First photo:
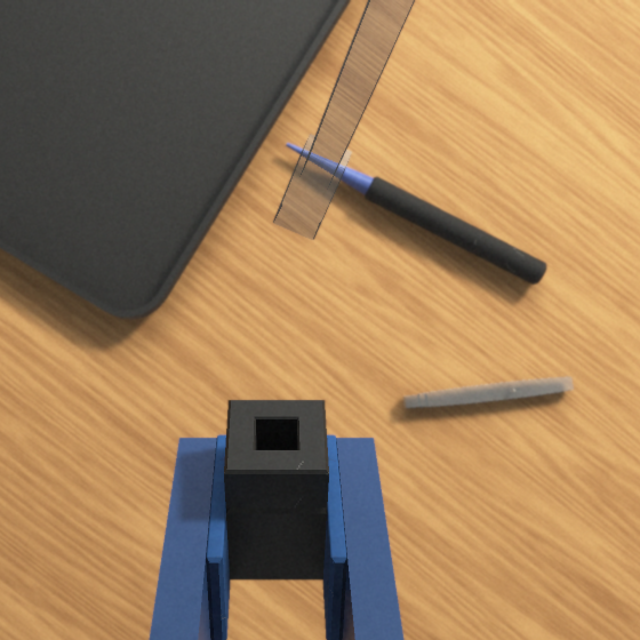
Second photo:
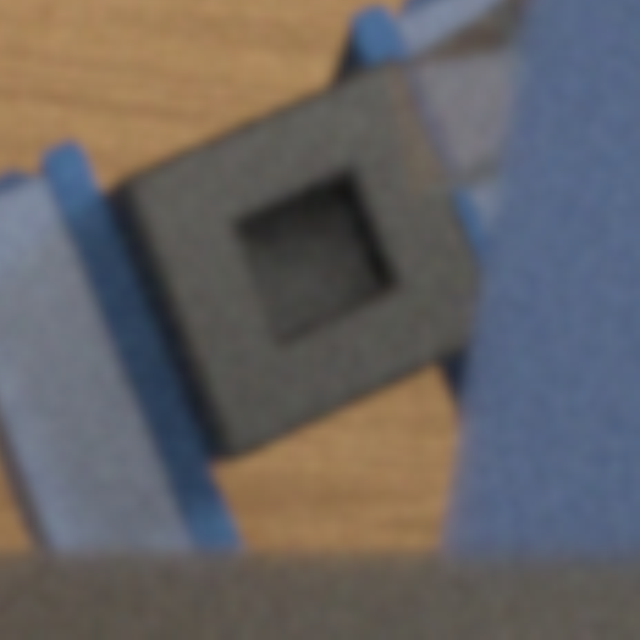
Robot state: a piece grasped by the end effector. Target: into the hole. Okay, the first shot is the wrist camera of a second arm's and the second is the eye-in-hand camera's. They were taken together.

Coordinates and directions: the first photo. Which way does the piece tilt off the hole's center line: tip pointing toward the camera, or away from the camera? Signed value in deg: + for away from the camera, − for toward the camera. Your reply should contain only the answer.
-3.0
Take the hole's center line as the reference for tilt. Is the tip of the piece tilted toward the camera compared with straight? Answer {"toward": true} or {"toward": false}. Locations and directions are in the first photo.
{"toward": true}
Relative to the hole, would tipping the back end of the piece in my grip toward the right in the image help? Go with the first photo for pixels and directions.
No
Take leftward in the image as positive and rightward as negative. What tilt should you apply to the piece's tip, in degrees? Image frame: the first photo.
-19.5°
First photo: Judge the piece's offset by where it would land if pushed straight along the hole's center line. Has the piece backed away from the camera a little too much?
Yes
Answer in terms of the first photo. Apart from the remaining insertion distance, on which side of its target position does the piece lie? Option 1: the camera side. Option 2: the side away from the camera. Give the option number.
2
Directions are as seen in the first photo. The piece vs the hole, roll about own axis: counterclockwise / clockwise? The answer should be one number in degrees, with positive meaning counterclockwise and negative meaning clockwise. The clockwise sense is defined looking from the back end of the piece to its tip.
-13.3
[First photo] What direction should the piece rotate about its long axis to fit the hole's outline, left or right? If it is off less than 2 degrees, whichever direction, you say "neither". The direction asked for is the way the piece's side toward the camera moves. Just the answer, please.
Right
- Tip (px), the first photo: [297, 222]
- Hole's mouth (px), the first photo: [276, 433]
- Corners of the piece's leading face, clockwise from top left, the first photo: [281, 204], [320, 221], [313, 241], [272, 223]
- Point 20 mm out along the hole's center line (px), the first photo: [276, 312]
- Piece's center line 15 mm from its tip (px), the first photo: [350, 97]
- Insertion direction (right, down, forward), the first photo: [0.00, 0.77, 0.64]
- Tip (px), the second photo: [453, 126]
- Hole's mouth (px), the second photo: [316, 254]
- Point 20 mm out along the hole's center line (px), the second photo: [382, 229]
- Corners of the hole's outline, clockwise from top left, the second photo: [235, 222], [350, 169], [397, 286], [282, 340]
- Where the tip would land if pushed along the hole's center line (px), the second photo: [343, 180]
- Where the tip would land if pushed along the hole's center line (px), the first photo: [293, 419]
